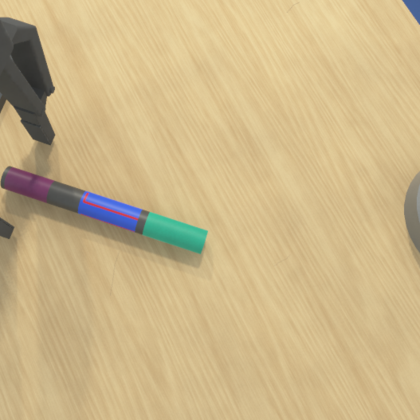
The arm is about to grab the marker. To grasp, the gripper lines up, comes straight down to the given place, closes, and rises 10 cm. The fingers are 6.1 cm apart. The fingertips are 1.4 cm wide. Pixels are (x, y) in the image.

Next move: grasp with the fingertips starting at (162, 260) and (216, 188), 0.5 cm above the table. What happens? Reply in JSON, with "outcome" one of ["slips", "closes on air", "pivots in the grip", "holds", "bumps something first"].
{"outcome": "holds"}
